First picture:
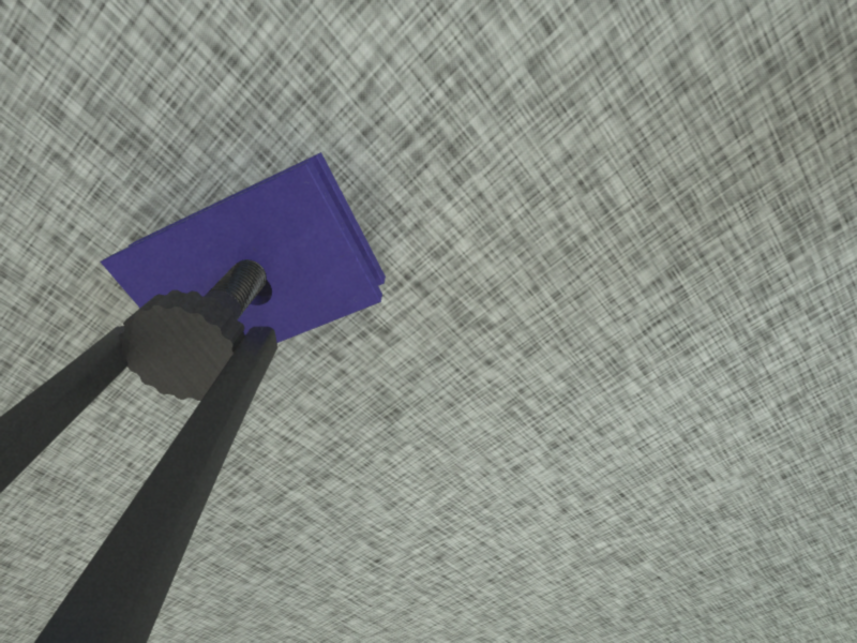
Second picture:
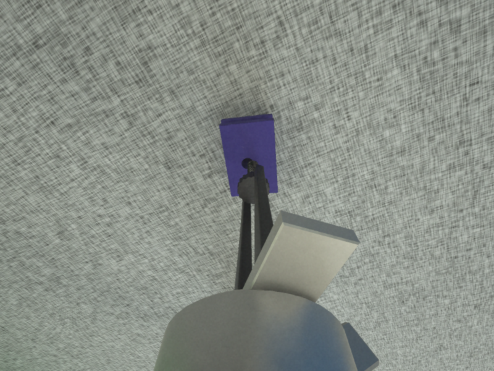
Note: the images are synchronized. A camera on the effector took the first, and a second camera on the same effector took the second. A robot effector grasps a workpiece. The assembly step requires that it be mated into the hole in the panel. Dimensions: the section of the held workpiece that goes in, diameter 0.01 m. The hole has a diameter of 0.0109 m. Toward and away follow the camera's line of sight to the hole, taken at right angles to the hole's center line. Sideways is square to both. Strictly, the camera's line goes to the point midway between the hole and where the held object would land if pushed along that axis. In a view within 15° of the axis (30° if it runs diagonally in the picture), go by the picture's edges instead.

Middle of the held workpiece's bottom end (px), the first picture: (250, 274)
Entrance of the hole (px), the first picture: (254, 289)
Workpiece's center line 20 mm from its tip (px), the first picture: (223, 305)
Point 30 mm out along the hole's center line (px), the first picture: (212, 342)
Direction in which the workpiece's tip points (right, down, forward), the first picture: [-0.02, -0.49, 0.87]
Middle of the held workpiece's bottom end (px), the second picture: (253, 165)
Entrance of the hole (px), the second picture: (247, 163)
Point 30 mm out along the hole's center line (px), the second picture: (247, 180)
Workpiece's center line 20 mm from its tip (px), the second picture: (253, 175)
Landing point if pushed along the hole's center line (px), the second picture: (253, 165)
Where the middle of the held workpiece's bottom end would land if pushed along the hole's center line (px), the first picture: (250, 274)
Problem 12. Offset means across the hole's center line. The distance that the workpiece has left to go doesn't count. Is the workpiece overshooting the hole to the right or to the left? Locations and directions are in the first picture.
left
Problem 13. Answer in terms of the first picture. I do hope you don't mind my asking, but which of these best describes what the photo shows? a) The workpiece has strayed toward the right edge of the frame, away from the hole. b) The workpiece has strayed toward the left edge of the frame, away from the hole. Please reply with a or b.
b
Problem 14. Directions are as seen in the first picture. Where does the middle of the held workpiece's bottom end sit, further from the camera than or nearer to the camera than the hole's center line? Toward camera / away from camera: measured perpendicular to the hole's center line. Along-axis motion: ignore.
Nearer
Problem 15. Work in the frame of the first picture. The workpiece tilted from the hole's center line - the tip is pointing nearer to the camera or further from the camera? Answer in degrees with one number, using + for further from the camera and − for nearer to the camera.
0
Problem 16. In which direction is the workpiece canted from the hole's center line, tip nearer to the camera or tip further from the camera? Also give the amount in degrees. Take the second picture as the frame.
0 degrees
